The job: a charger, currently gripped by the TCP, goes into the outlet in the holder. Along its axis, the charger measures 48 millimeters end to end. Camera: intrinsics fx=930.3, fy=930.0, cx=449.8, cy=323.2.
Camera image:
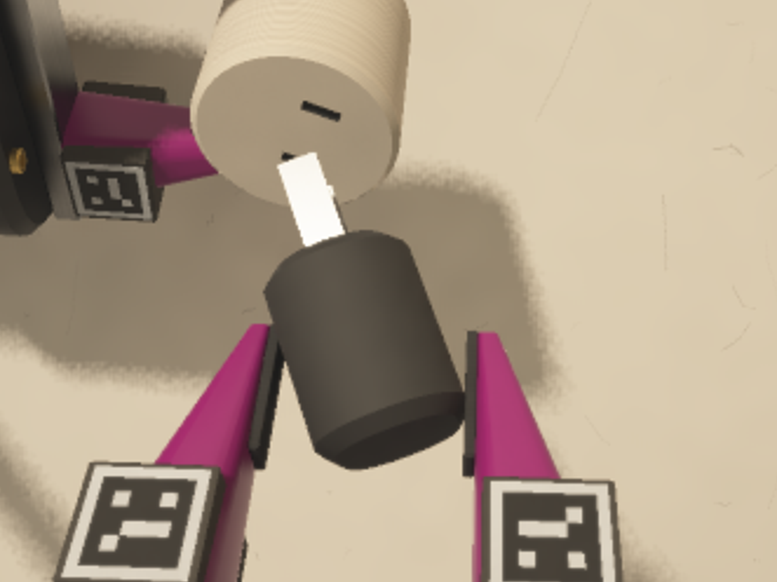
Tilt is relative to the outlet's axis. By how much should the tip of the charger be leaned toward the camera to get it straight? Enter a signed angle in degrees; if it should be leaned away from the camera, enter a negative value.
-14°
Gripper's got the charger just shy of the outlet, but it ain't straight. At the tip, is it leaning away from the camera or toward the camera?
Toward
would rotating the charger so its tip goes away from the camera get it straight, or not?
yes
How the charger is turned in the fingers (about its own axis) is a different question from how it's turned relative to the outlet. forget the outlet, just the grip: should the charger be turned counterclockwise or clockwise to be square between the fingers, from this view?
clockwise
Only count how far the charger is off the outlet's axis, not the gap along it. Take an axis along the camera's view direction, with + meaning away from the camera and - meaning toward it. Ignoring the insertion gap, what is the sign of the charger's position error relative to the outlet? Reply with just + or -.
-
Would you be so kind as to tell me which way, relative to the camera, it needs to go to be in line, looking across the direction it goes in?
Away from the camera
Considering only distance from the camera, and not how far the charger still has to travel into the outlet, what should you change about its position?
Move it farther from the camera
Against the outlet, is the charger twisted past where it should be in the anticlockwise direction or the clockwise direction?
anticlockwise
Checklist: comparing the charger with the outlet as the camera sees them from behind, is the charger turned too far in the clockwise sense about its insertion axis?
No
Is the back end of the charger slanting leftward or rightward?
It slants rightward.
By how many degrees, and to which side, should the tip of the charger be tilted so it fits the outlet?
26° to the right
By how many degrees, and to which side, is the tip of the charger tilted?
26° to the left
